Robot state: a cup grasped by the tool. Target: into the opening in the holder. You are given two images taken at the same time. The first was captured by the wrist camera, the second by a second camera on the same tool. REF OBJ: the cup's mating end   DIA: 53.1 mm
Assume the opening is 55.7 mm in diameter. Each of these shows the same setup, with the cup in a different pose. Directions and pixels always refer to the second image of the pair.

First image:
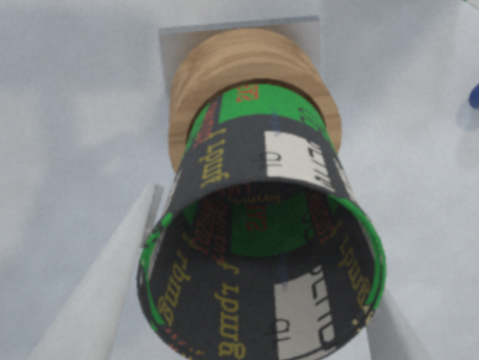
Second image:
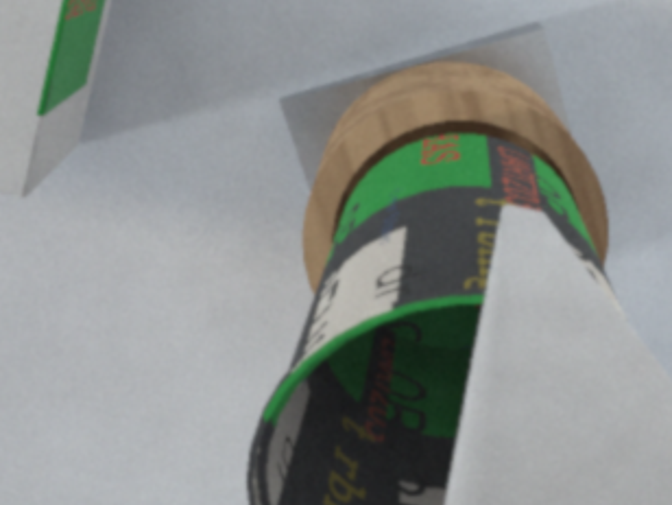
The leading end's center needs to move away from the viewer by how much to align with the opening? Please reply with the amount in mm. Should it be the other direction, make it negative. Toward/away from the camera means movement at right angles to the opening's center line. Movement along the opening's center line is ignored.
0.0
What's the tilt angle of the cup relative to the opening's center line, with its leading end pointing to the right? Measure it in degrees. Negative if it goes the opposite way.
3.3

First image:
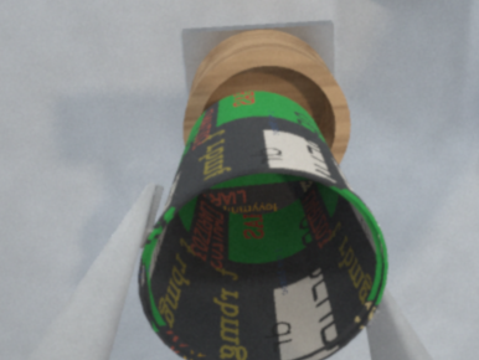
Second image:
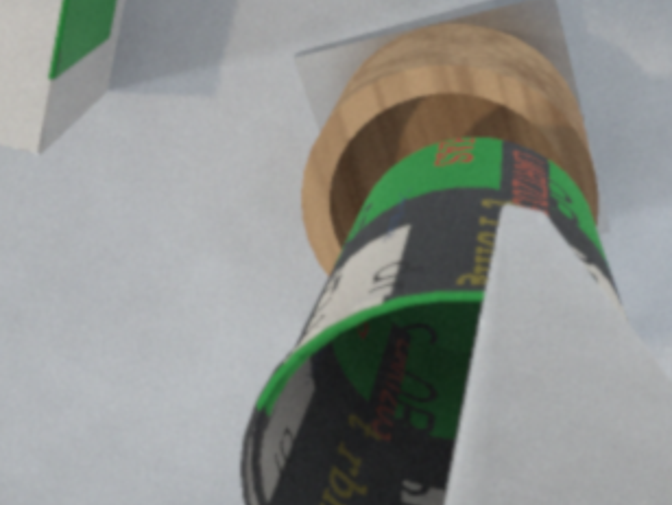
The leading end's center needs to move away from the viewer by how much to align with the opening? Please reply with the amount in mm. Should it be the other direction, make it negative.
-4.1
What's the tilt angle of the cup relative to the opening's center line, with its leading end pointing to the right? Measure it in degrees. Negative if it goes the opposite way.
0.0
